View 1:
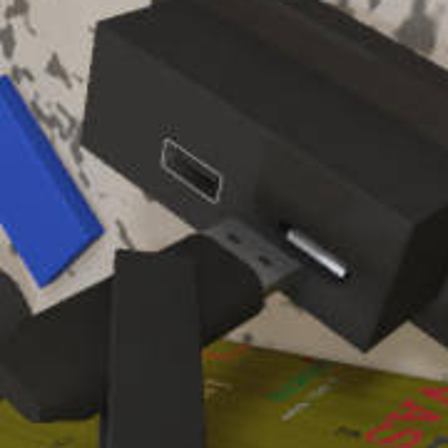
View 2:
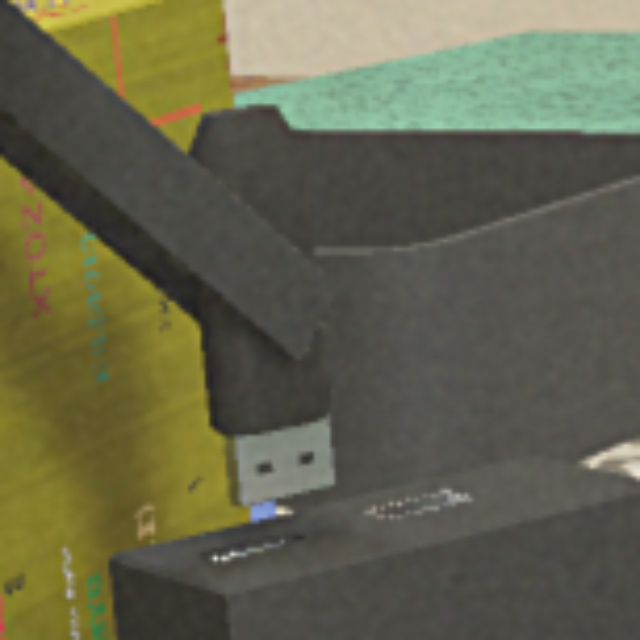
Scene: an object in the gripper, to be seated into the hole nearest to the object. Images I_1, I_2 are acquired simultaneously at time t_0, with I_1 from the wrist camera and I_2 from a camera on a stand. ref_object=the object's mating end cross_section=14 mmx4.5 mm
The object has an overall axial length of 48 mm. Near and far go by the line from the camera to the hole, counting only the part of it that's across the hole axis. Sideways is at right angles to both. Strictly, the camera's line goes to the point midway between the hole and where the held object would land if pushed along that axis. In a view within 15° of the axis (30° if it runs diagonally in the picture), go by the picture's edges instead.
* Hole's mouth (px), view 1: x=312, y=255
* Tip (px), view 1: x=264, y=251
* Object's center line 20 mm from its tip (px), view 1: x=172, y=303
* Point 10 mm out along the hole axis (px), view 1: x=271, y=281
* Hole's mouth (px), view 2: x=248, y=546
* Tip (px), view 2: x=278, y=494
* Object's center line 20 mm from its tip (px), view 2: x=262, y=335
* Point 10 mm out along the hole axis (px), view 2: x=240, y=466
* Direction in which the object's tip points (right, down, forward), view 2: [0.11, 0.99, 0.05]
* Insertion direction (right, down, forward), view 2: [0.11, 0.99, 0.05]
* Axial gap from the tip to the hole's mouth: 5.4 mm
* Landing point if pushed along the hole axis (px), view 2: x=282, y=537
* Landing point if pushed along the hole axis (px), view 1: x=286, y=238

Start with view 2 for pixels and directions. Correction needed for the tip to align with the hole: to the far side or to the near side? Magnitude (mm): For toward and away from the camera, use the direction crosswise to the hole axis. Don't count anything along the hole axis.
3.0 mm to the near side

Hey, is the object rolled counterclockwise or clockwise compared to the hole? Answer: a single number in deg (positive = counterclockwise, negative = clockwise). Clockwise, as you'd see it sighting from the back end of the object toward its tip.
0
